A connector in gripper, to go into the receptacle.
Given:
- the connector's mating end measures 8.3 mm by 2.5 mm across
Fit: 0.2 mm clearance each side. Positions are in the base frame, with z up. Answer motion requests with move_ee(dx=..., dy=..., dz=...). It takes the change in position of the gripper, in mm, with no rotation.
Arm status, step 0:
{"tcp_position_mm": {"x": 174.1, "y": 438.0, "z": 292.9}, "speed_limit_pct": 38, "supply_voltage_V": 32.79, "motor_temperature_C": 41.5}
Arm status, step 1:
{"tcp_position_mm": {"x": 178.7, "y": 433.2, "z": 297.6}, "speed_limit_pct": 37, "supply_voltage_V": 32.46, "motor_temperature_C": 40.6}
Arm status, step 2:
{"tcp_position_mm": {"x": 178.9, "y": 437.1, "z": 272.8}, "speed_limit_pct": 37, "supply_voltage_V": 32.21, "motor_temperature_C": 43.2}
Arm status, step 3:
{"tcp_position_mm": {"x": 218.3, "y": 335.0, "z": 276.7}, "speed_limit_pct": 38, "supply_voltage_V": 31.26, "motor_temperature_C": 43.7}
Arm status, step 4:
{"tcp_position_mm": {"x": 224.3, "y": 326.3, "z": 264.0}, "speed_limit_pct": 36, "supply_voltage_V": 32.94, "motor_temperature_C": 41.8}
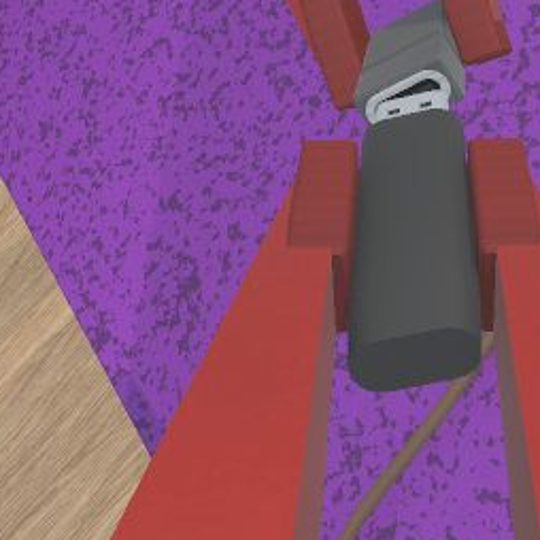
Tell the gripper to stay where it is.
move_ee(dx=0.0, dy=0.0, dz=0.0)
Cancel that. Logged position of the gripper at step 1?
{"x": 178.7, "y": 433.2, "z": 297.6}
